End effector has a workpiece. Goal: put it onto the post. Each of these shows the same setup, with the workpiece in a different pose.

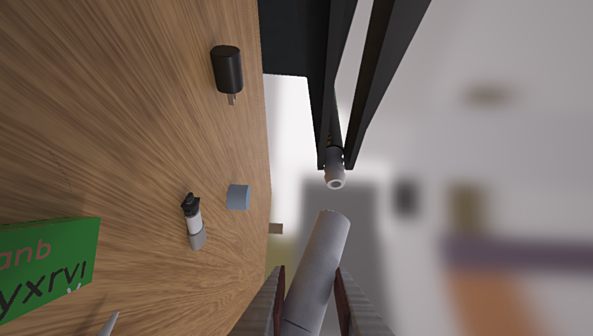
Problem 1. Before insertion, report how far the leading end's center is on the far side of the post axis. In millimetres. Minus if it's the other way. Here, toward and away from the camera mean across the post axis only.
10

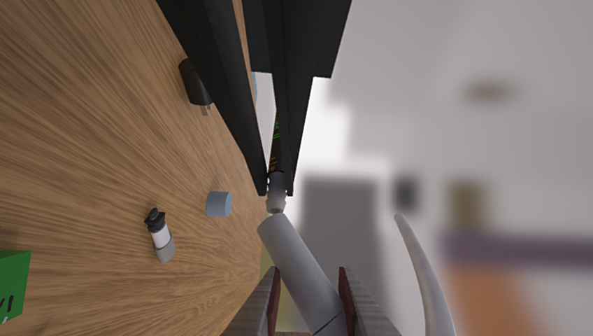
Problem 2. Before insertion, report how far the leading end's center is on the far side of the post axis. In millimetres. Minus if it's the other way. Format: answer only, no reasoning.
1

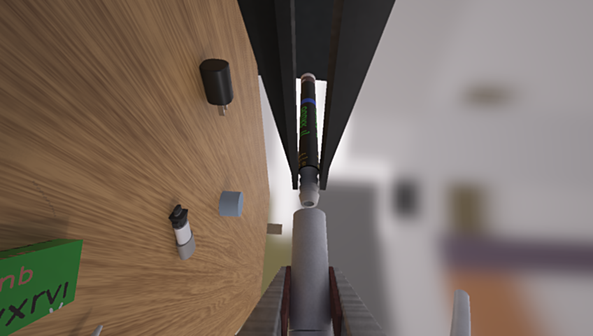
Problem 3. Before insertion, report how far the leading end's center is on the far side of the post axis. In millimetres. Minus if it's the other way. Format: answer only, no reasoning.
0

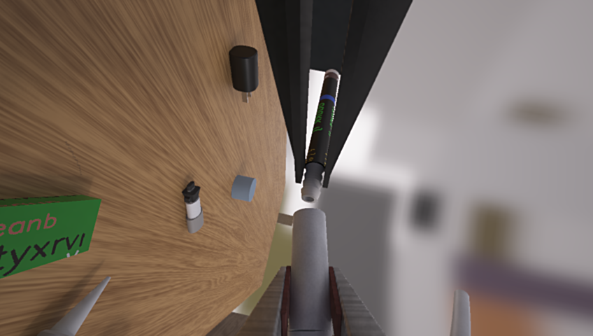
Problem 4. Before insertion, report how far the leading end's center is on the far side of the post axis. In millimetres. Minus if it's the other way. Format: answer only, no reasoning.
-1

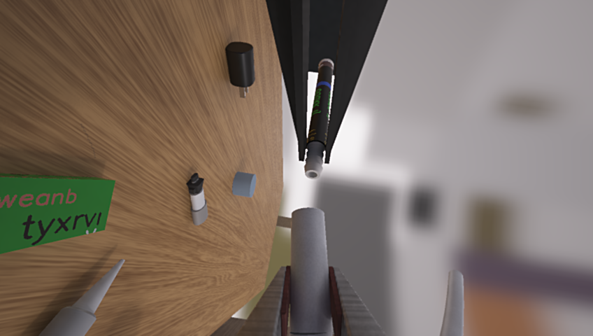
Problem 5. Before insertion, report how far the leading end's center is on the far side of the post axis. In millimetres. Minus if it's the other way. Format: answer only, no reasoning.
0

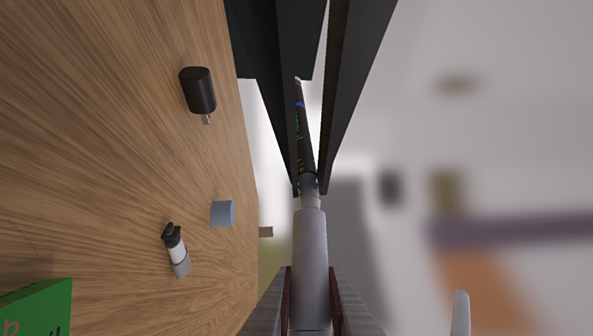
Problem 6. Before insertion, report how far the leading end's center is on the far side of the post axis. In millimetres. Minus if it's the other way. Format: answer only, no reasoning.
-1

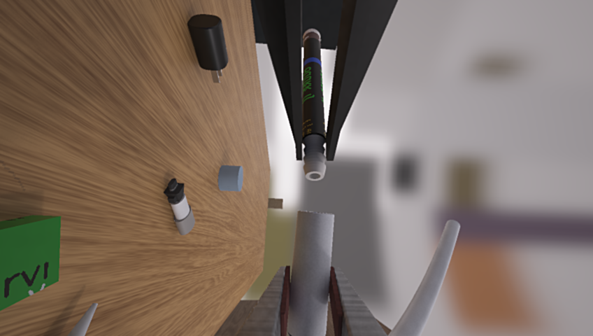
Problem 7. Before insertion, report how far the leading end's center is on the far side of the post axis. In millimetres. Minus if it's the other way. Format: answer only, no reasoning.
4

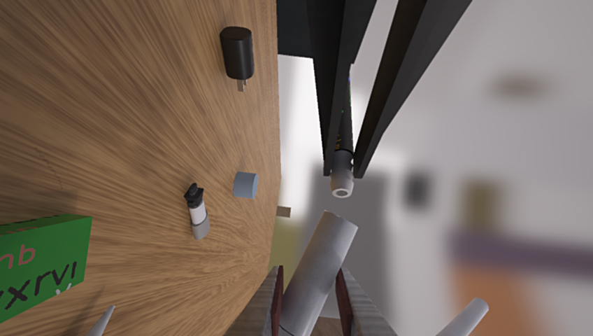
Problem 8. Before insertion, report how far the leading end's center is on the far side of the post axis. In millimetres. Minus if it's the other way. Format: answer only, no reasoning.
4
